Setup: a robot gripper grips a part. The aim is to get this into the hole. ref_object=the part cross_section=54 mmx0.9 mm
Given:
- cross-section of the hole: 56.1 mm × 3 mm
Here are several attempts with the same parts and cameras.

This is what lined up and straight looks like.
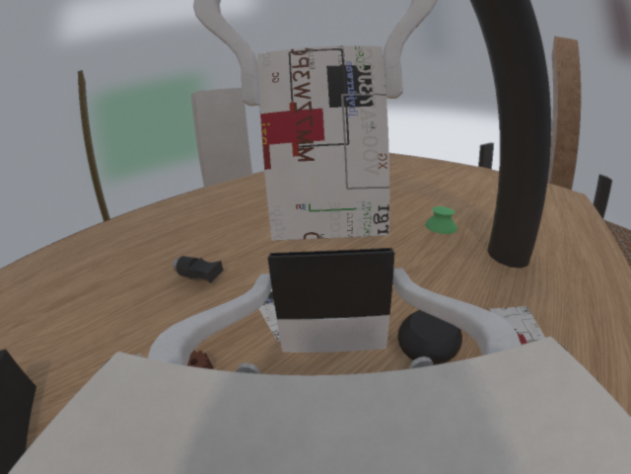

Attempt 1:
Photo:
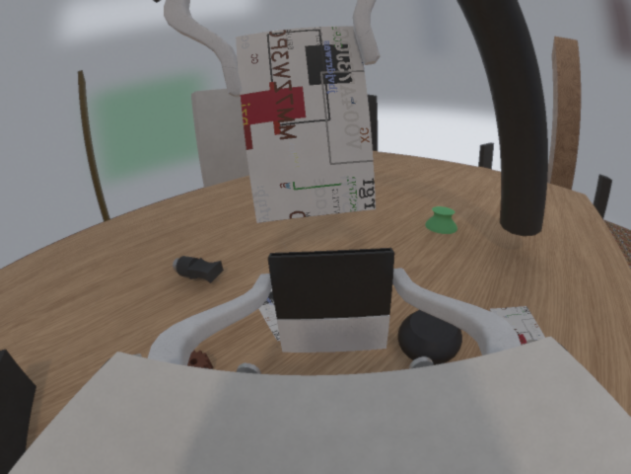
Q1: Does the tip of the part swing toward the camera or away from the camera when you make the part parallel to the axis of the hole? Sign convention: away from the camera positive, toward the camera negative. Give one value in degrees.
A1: -1
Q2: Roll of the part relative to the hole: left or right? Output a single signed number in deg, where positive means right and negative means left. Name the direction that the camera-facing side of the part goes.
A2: 6
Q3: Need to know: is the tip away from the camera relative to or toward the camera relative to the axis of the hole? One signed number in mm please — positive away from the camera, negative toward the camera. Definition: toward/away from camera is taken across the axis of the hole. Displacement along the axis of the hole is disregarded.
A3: 1
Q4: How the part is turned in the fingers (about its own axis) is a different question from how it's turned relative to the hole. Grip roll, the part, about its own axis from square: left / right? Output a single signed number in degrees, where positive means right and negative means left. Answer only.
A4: 6
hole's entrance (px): [331, 252]
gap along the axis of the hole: 18 mm

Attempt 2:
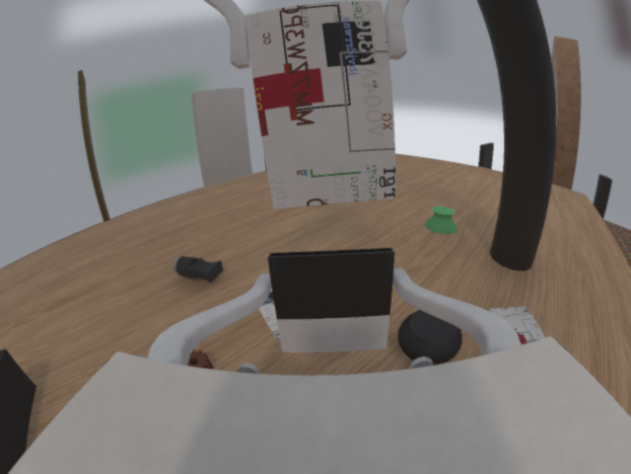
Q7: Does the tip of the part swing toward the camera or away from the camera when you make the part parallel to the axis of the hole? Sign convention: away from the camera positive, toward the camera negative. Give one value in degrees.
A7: -9
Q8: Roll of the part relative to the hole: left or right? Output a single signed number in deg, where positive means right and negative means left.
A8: 0
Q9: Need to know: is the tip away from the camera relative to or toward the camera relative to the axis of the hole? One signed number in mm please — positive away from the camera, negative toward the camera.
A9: -1
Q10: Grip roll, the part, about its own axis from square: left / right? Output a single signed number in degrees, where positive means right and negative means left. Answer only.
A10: 0
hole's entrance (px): [331, 252]
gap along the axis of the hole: 23 mm

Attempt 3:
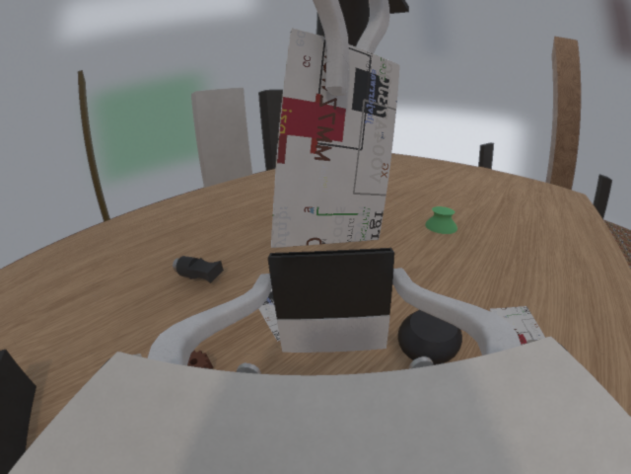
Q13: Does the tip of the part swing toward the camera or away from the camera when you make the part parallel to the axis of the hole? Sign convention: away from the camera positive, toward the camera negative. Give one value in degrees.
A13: 1
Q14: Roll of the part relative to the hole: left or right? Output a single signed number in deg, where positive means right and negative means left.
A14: 29
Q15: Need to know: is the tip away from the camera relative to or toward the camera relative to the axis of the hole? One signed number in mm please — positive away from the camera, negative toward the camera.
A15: -5
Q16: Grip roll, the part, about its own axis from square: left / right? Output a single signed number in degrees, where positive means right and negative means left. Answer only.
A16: -28
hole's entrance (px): [331, 252]
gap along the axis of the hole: 6 mm

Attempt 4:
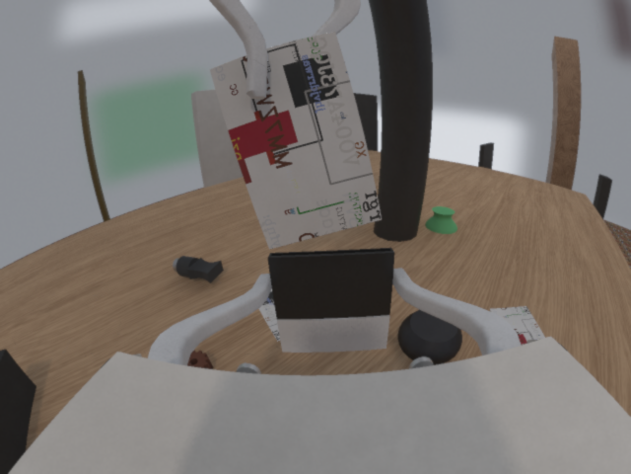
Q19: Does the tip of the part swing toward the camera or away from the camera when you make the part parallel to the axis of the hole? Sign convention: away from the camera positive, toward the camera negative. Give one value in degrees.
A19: -6
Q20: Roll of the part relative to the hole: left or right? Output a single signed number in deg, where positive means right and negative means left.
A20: 4
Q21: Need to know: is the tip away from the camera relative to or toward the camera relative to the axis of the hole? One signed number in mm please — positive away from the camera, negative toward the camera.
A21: 2
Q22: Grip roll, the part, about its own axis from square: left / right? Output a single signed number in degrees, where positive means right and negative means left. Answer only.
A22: -28
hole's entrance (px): [331, 252]
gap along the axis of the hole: 8 mm

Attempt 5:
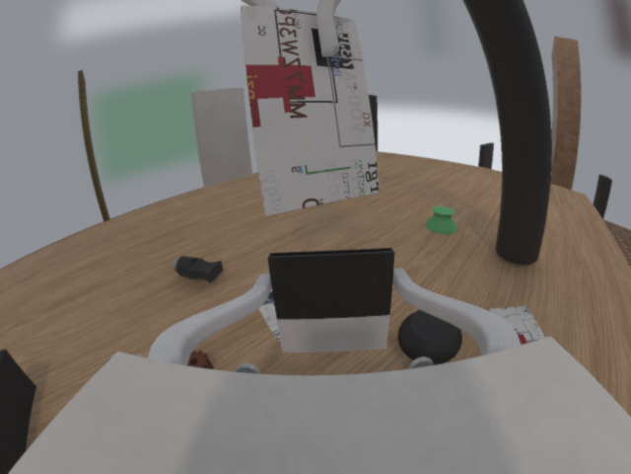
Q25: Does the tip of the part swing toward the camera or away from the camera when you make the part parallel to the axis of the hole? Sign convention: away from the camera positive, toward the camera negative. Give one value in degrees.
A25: 2
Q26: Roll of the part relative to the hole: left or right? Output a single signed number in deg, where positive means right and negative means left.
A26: 30
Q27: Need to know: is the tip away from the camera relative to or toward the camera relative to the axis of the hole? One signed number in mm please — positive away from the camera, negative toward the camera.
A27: -8
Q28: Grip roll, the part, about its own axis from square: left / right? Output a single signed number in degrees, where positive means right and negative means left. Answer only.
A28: 30
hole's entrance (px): [331, 252]
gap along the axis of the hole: 25 mm

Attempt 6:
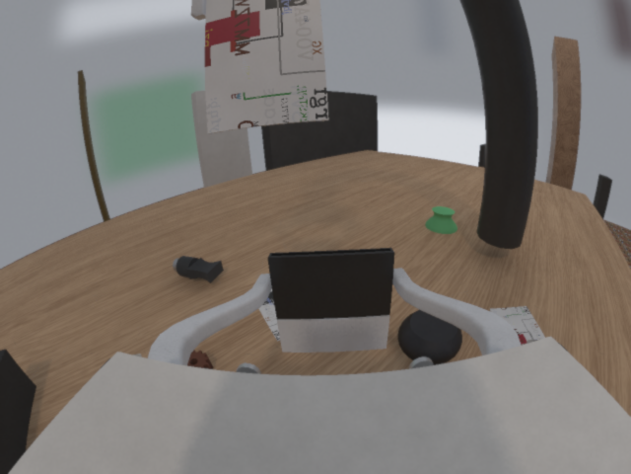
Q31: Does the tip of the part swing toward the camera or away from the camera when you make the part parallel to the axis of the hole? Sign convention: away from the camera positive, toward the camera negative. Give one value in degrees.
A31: 0
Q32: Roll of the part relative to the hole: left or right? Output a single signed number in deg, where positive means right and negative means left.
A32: 0
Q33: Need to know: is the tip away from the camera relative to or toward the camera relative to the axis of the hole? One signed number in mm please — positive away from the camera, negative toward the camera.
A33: 3
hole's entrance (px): [331, 252]
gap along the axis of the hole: 59 mm

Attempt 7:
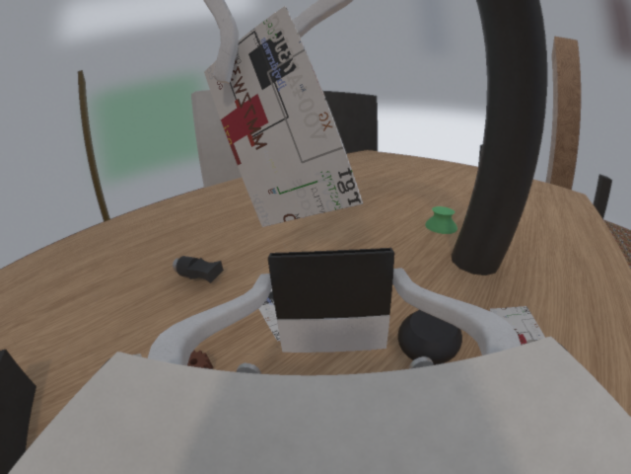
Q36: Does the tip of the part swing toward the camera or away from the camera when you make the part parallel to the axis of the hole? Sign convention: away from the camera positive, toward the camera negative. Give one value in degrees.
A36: 2
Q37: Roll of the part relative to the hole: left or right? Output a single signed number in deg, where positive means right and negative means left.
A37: -28
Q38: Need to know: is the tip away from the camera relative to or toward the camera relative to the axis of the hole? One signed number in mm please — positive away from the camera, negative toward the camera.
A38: -3
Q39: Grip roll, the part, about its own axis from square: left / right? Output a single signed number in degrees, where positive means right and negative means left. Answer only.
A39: -29
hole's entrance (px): [331, 252]
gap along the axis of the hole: 18 mm
